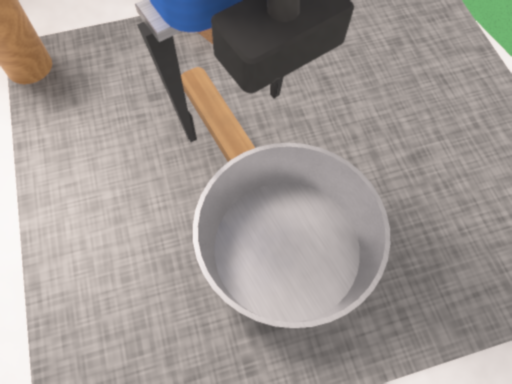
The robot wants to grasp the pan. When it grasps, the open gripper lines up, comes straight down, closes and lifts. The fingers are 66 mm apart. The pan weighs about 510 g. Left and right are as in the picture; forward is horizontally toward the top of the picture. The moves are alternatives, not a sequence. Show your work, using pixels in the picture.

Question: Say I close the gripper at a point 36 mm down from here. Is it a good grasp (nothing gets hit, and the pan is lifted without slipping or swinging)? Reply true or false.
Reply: Open fingertips: (200, 162) and (270, 124)
Their height above the table: 43 mm
Way in: clear.
The fingers overlap it by 3 mm from their tips.
Width at the pads: 21 mm
Once gripped, the pads press on it head-on.
Weight: about 510 g
Center of mass: (284, 235), 80 mm horizontally from the middle of where it's gripped
That's more twist than the pads can resist.
Answer: false

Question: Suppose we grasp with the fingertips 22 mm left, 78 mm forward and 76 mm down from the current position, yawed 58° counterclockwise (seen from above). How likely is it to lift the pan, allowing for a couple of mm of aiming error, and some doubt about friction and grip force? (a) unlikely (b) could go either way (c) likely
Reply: Open fingertips: (217, 68) and (215, 123)
Their height above the table: 4 mm
Way in: a finger hits the pan at (209, 97).
Answer: a
